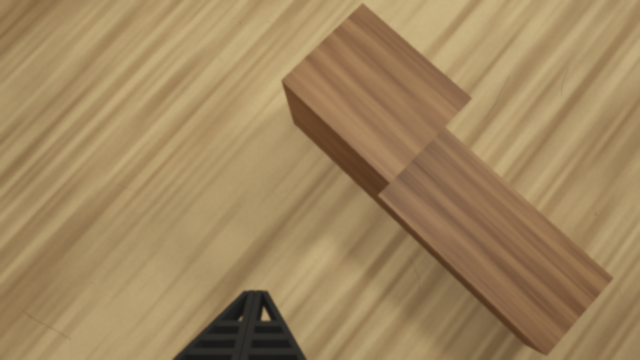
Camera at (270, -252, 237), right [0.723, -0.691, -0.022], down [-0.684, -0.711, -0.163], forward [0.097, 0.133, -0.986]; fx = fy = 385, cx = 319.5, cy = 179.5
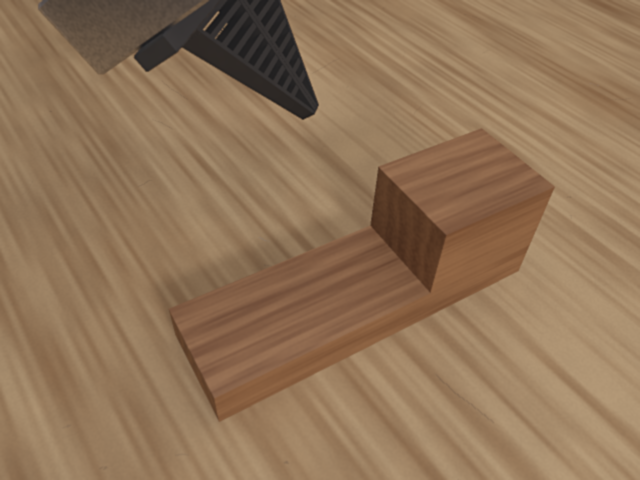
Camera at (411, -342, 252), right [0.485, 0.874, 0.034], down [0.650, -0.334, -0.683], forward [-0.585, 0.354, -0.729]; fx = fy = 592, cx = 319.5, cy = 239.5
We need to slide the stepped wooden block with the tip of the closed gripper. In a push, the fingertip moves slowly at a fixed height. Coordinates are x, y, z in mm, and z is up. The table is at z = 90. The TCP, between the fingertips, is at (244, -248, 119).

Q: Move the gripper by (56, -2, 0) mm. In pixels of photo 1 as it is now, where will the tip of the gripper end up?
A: (394, 173)

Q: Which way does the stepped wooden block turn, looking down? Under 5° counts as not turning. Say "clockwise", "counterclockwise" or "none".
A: none

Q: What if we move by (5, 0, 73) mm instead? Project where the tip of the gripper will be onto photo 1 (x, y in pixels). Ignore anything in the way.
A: (164, 359)

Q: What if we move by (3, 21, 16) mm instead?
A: (200, 238)

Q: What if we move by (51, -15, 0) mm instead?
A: (413, 213)

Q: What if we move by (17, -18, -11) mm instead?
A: (338, 295)
